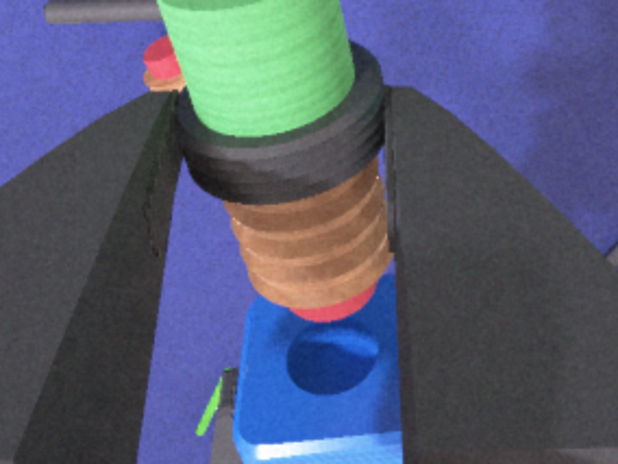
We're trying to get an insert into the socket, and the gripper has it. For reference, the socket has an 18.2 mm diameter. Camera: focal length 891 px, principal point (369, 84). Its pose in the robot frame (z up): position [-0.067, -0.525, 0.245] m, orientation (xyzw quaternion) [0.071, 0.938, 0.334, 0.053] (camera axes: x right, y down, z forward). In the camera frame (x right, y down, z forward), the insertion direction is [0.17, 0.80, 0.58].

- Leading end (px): (330, 284)
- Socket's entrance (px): (331, 354)
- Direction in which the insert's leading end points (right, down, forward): [0.17, 0.82, 0.55]
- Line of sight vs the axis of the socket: 39°
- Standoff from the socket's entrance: 19.5 mm
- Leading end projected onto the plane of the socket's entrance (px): (350, 351)
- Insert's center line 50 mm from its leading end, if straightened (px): (266, 60)
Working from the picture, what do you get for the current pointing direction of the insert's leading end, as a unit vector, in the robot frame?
[-0.01, 1.00, 0.09]
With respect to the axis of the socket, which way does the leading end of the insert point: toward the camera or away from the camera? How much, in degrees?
Toward, 2°
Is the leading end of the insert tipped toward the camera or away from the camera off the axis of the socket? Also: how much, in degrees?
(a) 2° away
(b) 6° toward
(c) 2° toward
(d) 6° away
c
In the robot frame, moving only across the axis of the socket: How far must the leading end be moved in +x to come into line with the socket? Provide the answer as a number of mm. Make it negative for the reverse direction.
3.6
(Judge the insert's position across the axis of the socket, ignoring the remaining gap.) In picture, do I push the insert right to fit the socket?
No
